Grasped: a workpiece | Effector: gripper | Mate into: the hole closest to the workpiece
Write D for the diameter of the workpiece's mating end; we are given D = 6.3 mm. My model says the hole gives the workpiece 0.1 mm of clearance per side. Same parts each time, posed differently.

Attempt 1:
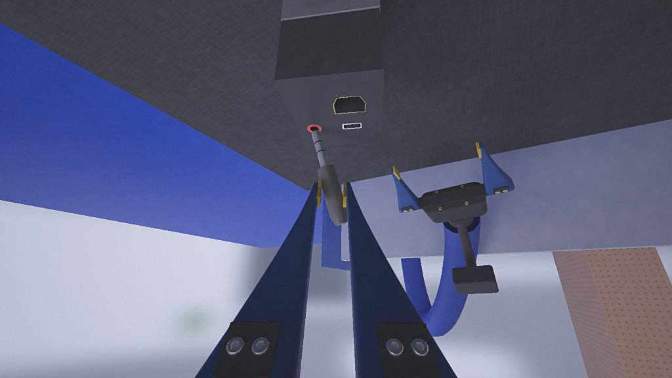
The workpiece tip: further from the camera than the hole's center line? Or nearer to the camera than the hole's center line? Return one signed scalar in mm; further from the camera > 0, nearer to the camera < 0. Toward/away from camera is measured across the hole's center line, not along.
-1.1
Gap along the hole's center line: 3.2 mm

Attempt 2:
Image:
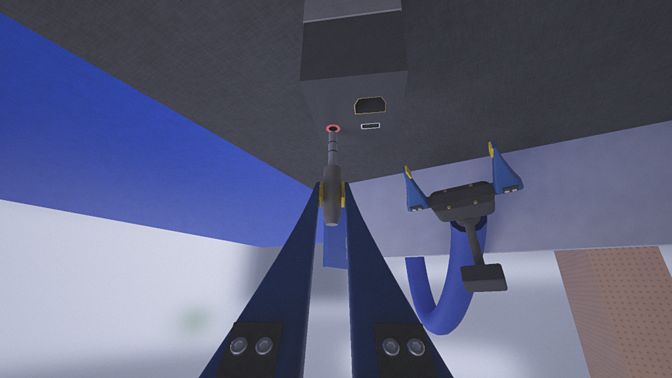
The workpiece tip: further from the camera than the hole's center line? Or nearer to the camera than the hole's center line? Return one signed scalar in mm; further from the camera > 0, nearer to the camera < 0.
0.0
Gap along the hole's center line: 3.4 mm

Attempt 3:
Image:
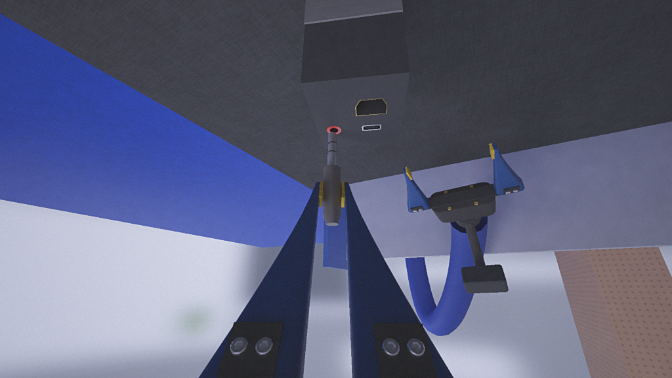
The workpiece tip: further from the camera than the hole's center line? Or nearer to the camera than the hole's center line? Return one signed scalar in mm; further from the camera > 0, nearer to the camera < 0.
1.1
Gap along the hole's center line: 2.0 mm
